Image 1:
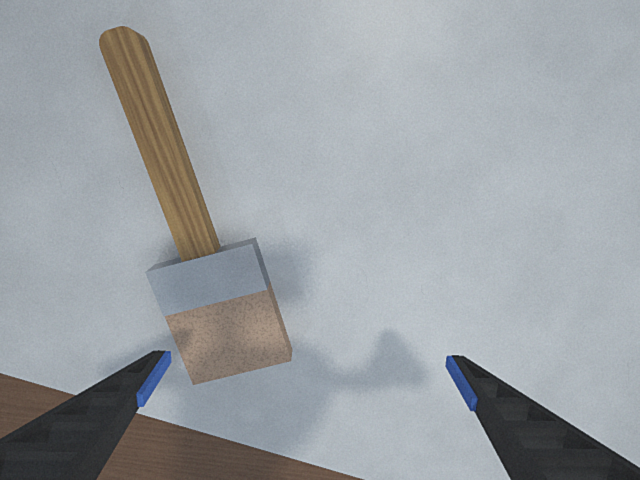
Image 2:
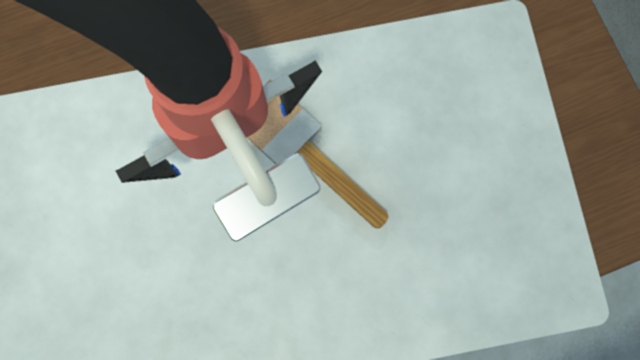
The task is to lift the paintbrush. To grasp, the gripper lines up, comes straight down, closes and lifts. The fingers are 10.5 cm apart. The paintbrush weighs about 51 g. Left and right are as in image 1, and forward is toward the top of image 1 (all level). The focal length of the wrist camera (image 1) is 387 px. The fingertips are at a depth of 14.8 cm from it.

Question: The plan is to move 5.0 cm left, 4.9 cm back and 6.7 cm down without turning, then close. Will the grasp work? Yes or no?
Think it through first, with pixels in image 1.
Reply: Open fingertips: [134, 368] and [315, 371]
Their height above the table: 0.5 cm
Way in: clear.
The fingers overlap it by 0.7 cm from their tips.
They meet a corner or a slope.
That's too steep for friction to hold.
Answer: No

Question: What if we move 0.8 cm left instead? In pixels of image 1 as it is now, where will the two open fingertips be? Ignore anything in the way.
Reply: [151, 356] and [425, 360]

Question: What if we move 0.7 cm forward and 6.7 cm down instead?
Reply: [214, 276] and [406, 279]

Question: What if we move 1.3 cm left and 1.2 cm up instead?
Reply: [121, 375] and [419, 380]

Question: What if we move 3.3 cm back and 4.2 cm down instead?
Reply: [208, 367] and [413, 370]

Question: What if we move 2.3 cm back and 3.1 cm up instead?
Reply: [143, 474] and [471, 477]

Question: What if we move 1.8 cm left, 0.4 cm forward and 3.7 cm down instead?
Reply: [161, 304] and [383, 308]

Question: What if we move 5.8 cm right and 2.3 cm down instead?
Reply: [321, 326] and [557, 330]
